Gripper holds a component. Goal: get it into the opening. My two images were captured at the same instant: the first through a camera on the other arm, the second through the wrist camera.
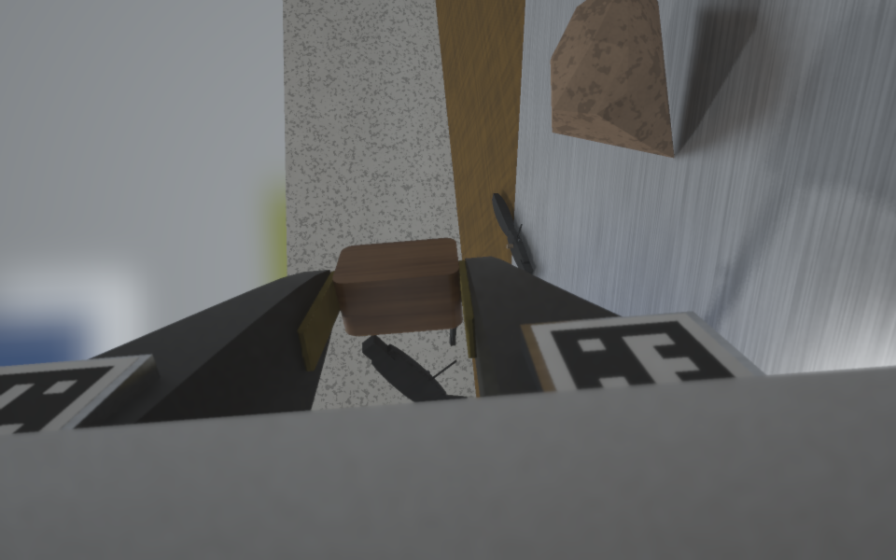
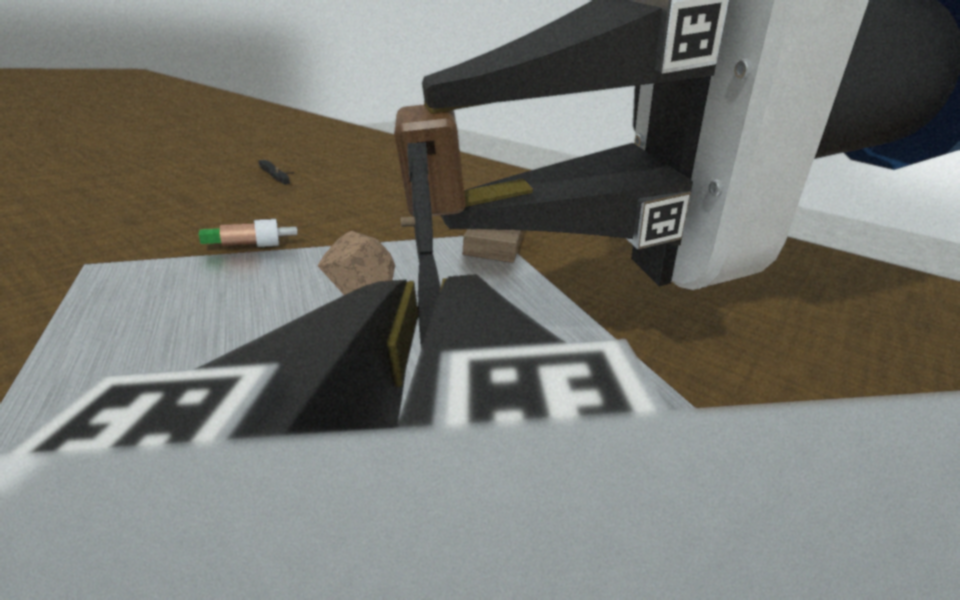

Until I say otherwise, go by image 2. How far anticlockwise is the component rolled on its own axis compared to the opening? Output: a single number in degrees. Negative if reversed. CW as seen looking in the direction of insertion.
-9

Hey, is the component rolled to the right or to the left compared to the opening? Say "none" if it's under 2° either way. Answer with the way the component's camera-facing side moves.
right

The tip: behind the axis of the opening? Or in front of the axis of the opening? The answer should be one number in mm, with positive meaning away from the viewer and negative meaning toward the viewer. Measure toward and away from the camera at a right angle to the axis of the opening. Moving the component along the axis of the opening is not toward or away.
-4

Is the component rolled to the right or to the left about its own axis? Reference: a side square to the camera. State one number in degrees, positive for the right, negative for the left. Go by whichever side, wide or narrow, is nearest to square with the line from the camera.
4

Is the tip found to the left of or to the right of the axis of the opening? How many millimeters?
left, 3 mm

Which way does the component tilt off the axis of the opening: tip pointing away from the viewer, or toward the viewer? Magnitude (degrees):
toward, 33°

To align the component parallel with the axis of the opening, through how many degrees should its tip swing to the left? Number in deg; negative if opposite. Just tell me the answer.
-4

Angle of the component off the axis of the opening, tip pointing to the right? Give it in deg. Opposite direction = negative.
-4
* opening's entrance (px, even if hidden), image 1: (378,316)
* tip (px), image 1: (367,342)
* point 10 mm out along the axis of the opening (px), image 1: (384,346)
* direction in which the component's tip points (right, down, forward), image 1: [-0.62, -0.65, -0.45]
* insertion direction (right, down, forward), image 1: [-0.08, -0.84, -0.54]
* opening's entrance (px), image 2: (426,149)
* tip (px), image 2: (416,148)
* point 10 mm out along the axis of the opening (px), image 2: (427,164)
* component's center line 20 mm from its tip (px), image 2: (422,221)
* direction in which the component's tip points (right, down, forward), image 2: [-0.11, -0.94, 0.32]
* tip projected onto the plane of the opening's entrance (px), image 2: (416,133)
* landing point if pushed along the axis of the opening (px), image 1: (361,312)
